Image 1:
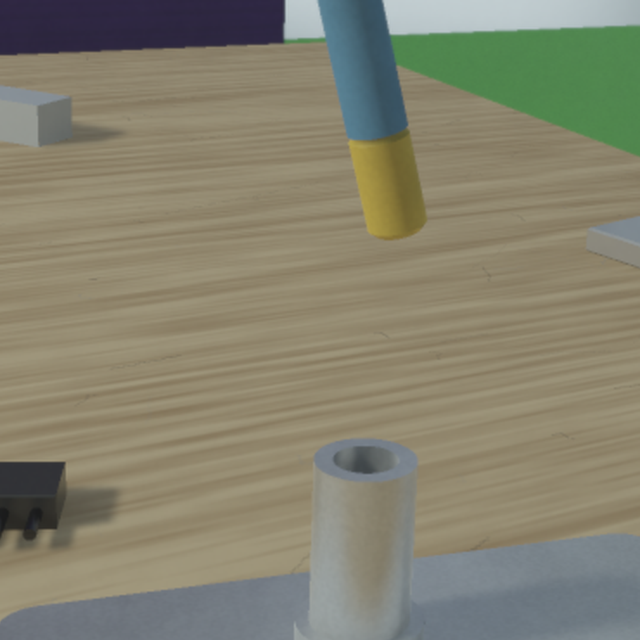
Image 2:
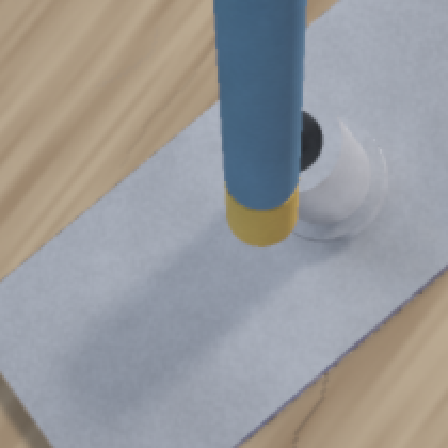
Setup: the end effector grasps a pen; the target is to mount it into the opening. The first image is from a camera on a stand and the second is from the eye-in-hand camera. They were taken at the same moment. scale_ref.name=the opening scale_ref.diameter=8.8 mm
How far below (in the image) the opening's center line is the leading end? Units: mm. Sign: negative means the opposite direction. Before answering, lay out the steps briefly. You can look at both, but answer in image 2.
Leading end at (262, 215), opening at (290, 141)
Gap along the axis ≈ 27.7 mm
Pushed straight in, it lands at (306, 252)
Its miss has a component of 111.5 px down in the image
Scale that way ≈ 7.59 px/mm
Offset = 111.5 / 7.59 = 14.7 mm
Final answer: 14.7
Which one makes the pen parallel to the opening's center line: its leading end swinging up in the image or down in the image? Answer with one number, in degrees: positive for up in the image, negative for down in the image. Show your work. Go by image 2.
Leading end at (262, 215)
50 mm back along its center line: (260, 49)
If it were straight, that would be at (149, 120)
The difference has a component of 71.0 px up in the image
At about 10.44 px/mm, that's 71.0 / 10.44 = 6.8 mm
Its upper end leans asin(6.8 / 50) = 8° that way, so its leading end points down in the image
Final answer: 8
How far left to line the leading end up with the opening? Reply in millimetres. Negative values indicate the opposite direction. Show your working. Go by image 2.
Leading end at (262, 215), opening at (290, 141)
Gap along the axis ≈ 27.7 mm
Pushed straight in, it lands at (306, 252)
Its miss has a component of 16.8 px right
Scale that way ≈ 7.49 px/mm
Offset = 16.8 / 7.49 = 2.2 mm
Final answer: 2.2
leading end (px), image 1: (399, 231)
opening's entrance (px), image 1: (365, 459)
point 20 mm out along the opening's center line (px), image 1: (371, 318)
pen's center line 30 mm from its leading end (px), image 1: (353, 17)
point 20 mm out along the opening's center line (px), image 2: (258, 107)
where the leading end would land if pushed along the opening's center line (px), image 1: (390, 417)
